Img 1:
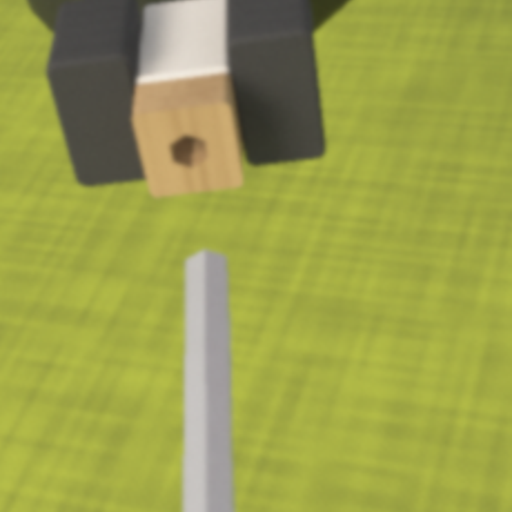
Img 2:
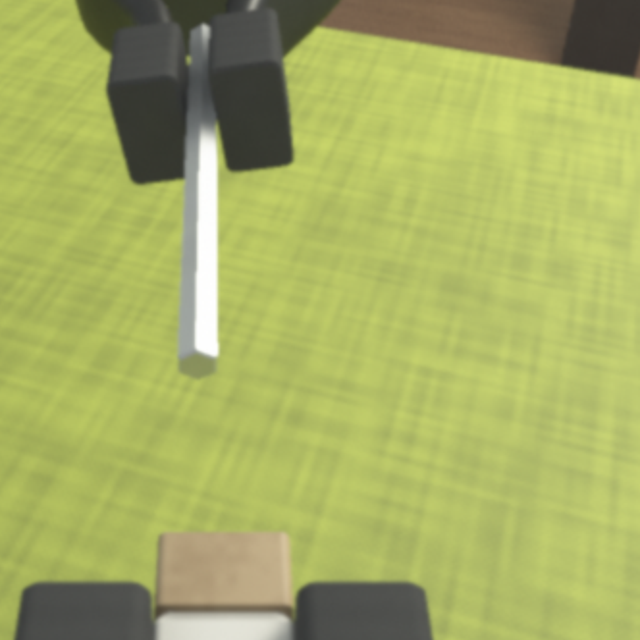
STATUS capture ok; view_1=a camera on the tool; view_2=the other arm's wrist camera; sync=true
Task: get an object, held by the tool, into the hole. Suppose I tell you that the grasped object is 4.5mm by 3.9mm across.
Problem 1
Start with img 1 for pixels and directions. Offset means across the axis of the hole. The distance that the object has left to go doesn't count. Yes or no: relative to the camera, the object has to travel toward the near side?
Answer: No

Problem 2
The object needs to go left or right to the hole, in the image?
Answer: Left

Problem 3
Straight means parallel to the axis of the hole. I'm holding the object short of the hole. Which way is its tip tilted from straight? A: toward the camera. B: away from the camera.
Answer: A

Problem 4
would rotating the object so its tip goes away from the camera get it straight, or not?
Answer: yes

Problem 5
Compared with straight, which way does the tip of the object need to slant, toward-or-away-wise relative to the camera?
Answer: Away from the camera
